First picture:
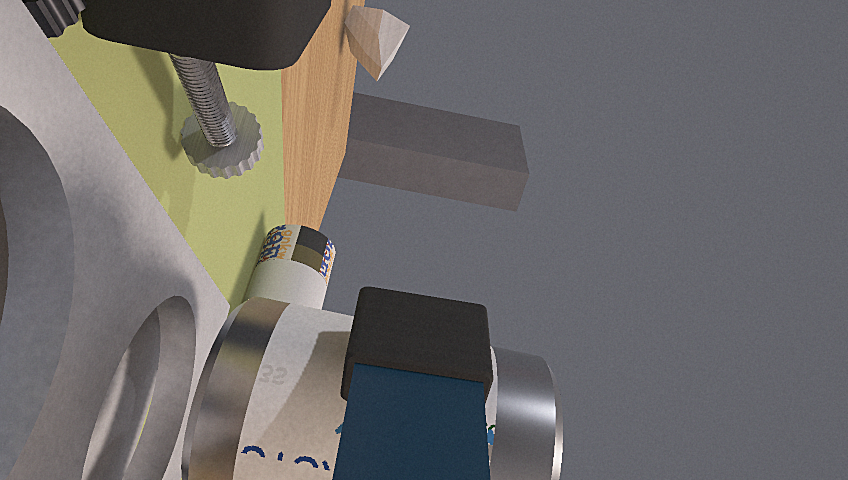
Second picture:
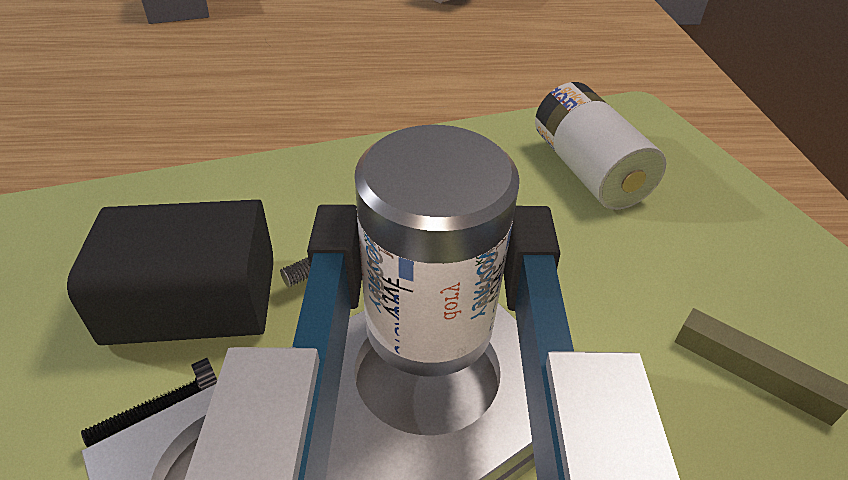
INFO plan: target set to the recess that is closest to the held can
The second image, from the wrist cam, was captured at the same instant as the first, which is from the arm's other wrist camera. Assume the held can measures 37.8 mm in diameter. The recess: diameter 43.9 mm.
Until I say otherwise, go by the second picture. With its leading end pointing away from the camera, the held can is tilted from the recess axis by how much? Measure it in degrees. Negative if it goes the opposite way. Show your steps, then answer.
If it were straight, the held can would be seen about 39° from end-on
It's seen about 36° from end-on
Its back end leans 39 - 36 = 3° closer to the camera, so its leading end points farther from the camera
Answer: 3
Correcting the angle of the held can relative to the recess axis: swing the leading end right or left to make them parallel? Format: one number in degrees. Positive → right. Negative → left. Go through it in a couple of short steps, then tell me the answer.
Leading end at (429,324)
50 mm back along its center line: (435,200)
If it were straight, that would be at (434,194)
The difference has a component of 1.5 px right
At about 4.14 px/mm, that's 1.5 / 4.14 = 0.4 mm
Its back end leans asin(0.4 / 50) = 0° that way
Answer: 0
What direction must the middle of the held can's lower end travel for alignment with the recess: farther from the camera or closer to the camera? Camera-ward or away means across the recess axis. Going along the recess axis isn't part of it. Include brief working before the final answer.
The second picture: leading end at (429,324), recess at (427,367)
The first picture: leading end at (220,392), recess at (148,420)
Let g be the gap along the axis, d the offset away from the second picture's camera, and s the offset to the right in the second picture
s ≈ 0.0 mm
In the second picture it looks 12.5 mm out along the axis: 0.57 g + 0.82 d = 12.5
In the first picture it looks 10.7 mm out along the axis: 0.96 g + 0.18 d + 0.23 s = 10.7
Solving: g = 9.5 mm, d = 8.6 mm
Answer: closer
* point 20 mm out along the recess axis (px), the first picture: (263,439)
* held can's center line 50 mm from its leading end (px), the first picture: (480,446)
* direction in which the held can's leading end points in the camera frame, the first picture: [-0.98, -0.21, -0.03]
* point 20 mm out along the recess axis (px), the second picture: (429,325)
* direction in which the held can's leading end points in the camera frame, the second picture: [-0.02, 0.71, 0.70]
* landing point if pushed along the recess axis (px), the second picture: (428,344)
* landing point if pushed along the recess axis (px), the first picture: (169,384)
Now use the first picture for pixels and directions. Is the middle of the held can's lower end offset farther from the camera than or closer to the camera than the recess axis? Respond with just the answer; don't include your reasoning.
farther
